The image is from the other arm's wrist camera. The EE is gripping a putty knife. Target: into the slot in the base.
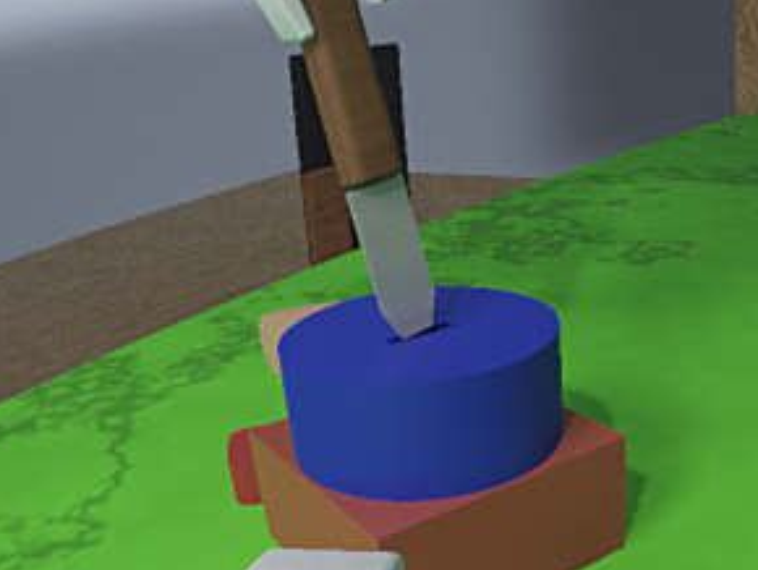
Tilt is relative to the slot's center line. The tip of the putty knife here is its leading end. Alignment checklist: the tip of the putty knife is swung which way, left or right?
right

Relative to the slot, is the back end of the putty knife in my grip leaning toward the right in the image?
No

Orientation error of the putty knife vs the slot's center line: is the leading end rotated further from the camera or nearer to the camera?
Nearer
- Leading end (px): (417, 332)
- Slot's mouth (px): (421, 332)
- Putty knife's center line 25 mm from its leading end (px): (390, 239)
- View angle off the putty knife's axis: 74°
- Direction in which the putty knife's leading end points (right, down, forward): [0.24, 0.90, 0.38]
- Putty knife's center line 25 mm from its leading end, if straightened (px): (408, 237)
